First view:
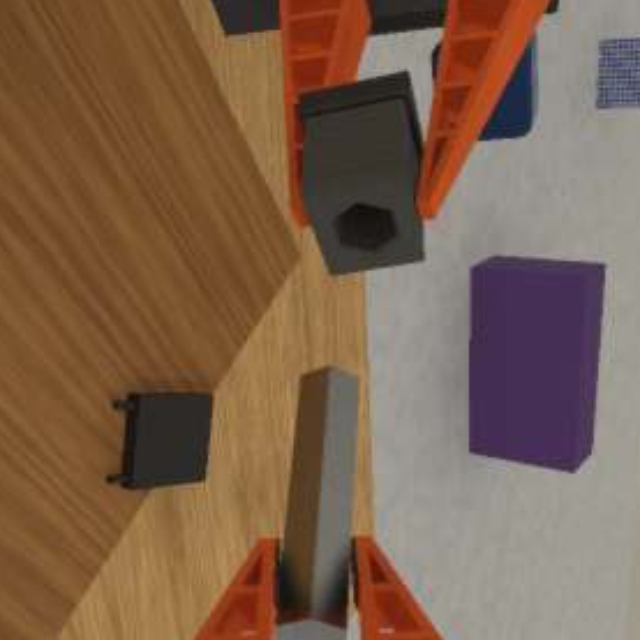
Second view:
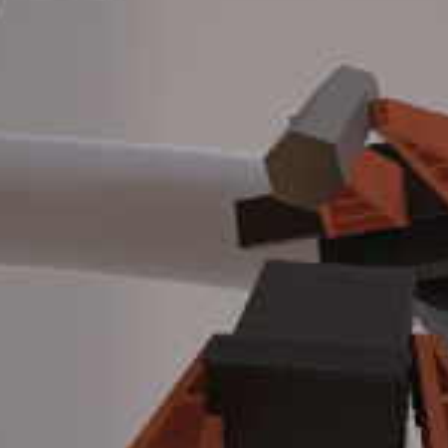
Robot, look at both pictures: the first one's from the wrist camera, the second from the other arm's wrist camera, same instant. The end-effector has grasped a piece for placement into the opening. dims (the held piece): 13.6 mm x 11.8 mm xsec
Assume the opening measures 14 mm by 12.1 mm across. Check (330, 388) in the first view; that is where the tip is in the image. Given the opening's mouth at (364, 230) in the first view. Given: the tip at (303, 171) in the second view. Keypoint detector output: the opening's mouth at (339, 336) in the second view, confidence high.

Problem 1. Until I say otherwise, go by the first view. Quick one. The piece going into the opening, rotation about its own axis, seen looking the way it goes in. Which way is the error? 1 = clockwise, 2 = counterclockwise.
1
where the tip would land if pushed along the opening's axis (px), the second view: (268, 247)
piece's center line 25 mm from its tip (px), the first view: (322, 490)

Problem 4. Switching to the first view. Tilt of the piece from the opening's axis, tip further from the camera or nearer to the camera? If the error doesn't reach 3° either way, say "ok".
further
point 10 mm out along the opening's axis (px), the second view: (349, 303)
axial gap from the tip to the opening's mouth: 28 mm
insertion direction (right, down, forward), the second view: [-0.15, 0.42, -0.89]
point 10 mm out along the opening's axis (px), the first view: (364, 268)

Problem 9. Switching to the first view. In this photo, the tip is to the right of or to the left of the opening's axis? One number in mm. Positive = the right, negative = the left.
-6

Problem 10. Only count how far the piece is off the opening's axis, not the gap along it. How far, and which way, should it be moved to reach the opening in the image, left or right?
6 mm right

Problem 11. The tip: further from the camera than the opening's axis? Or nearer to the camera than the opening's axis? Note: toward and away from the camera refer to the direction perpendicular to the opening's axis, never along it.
further

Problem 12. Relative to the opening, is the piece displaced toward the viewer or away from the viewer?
Away from the viewer
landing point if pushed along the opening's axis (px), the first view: (334, 282)

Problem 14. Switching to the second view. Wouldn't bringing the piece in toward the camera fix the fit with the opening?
No
